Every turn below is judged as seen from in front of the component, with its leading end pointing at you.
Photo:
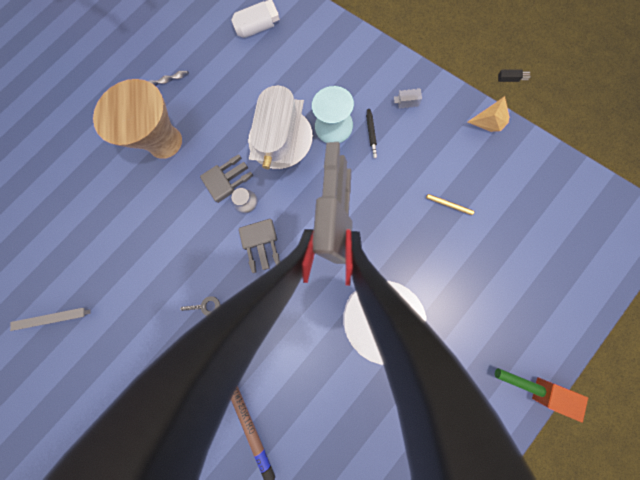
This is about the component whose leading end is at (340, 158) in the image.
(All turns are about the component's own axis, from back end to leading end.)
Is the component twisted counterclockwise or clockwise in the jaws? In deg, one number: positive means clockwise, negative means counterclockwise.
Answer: 14
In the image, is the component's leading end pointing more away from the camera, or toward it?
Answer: away
